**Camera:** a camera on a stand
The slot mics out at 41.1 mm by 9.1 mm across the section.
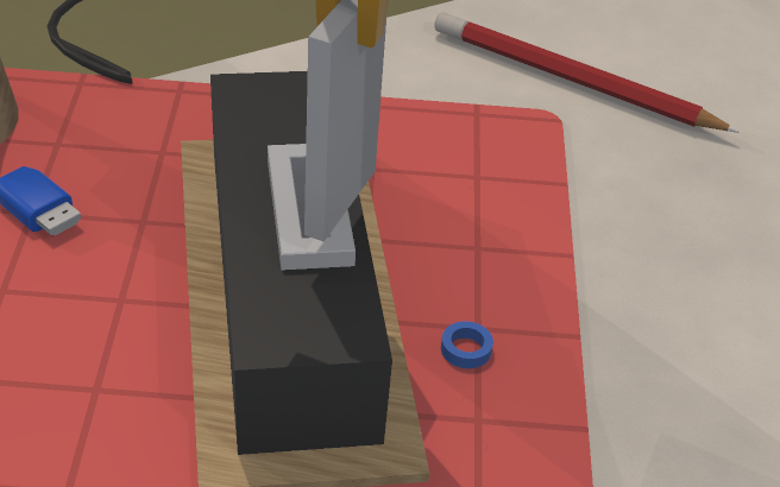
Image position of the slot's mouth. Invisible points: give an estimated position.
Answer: (309, 195)

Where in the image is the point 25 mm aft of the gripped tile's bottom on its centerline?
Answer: (343, 139)

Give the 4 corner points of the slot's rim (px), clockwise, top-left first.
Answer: (290, 156), (316, 155), (330, 236), (302, 237)

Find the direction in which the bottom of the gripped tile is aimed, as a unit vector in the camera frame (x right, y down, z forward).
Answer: [-0.05, 0.67, 0.74]

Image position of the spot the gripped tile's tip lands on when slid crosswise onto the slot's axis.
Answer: (310, 175)

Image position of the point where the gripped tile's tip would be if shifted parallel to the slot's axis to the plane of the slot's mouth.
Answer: (339, 222)

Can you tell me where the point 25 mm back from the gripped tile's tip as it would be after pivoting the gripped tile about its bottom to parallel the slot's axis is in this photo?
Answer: (343, 139)

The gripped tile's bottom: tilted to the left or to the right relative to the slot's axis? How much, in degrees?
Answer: 0°

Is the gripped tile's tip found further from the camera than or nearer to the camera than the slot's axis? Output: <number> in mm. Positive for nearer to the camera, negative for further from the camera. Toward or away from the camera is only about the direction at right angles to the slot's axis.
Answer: 13.1

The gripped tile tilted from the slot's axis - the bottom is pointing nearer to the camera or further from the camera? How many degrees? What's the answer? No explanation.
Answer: 0°

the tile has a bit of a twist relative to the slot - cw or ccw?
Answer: cw

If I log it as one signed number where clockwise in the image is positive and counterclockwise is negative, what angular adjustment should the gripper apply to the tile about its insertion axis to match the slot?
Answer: -32°
